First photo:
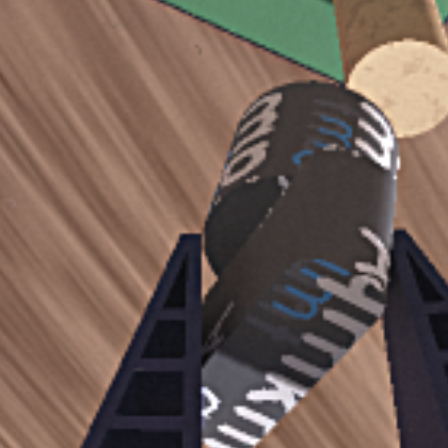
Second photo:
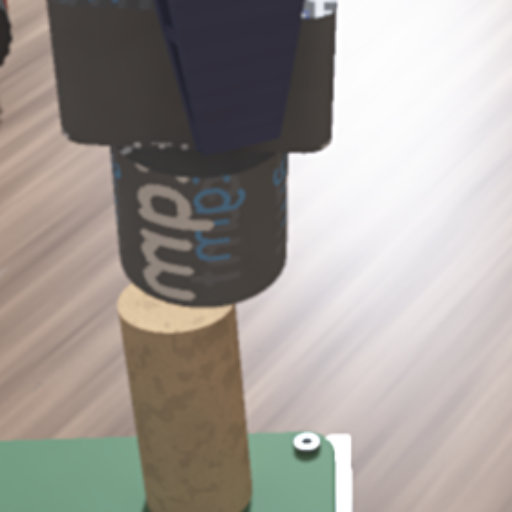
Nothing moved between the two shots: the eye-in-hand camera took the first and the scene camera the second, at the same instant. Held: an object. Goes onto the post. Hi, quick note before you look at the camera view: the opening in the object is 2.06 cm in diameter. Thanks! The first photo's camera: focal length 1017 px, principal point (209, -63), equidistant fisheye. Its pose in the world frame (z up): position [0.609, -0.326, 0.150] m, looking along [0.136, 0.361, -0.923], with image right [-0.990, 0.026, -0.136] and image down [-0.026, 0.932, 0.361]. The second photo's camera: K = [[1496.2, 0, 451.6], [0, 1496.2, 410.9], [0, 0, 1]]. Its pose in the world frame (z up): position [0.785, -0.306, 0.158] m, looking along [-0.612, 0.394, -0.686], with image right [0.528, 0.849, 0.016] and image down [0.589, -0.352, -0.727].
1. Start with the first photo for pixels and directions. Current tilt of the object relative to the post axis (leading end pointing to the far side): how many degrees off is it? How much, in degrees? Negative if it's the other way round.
2

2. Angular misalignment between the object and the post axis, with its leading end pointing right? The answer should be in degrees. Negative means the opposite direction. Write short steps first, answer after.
Leading end at (316, 149)
30 mm back along its center line: (287, 281)
If it were straight, that would be at (327, 285)
The difference has a component of 38.8 px left
At about 7.79 px/mm, that's 38.8 / 7.79 = 5.0 mm
Its back end leans asin(5.0 / 30) = 10° that way, so its leading end points right
Answer: 10
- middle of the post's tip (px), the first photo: (403, 90)
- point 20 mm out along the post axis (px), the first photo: (419, 161)
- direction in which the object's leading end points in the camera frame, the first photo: [0.21, -0.39, 0.89]
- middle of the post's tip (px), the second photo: (176, 299)
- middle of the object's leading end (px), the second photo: (204, 254)
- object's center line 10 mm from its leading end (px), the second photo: (202, 201)
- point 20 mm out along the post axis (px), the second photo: (163, 192)
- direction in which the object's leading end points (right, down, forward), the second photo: [-0.09, 0.69, 0.71]
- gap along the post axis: 16.9 mm
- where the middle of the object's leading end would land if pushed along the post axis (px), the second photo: (213, 346)
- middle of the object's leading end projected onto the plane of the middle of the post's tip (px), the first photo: (311, 89)
